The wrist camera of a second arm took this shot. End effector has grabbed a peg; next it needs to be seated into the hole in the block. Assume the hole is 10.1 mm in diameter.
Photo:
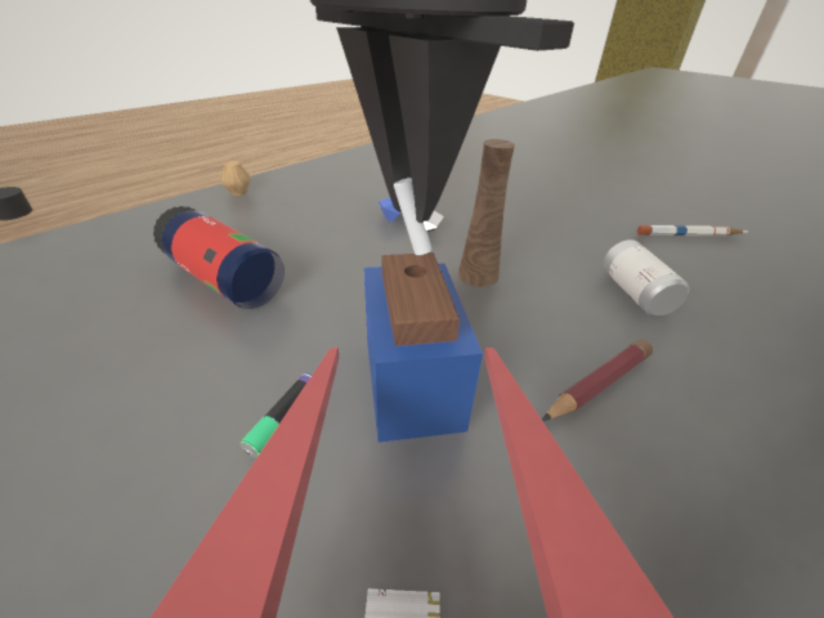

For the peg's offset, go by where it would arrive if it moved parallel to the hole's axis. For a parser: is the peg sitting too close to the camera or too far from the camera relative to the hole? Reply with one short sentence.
It is too far from the camera.
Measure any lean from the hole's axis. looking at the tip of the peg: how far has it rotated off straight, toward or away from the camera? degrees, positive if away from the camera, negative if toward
-9°
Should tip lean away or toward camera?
away
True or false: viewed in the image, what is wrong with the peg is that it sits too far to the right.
True
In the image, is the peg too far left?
No
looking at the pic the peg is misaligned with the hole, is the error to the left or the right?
to the right
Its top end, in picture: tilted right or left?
left
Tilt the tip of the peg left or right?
Left
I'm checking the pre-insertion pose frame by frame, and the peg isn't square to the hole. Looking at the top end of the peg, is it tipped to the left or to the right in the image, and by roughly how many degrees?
To the left, about 19°
